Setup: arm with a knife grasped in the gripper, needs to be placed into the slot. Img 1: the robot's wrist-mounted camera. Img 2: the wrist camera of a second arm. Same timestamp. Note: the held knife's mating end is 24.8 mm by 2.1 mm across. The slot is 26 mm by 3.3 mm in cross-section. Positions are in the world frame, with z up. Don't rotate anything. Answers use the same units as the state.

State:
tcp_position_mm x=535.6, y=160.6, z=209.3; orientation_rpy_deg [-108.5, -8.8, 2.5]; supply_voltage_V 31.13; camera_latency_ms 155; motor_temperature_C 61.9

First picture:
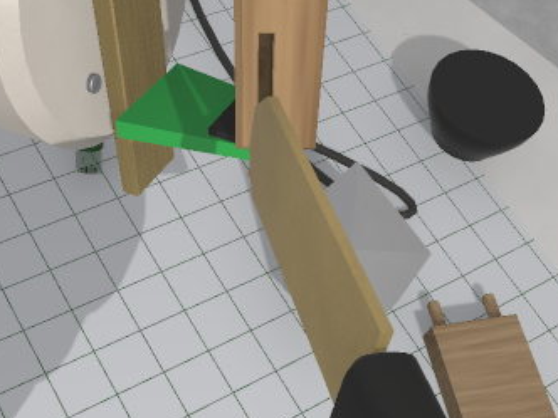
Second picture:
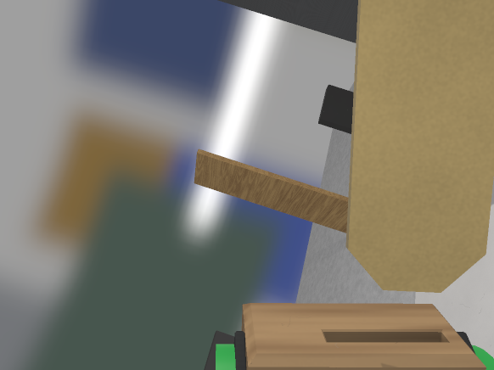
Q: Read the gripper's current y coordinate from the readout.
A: 160.6 mm
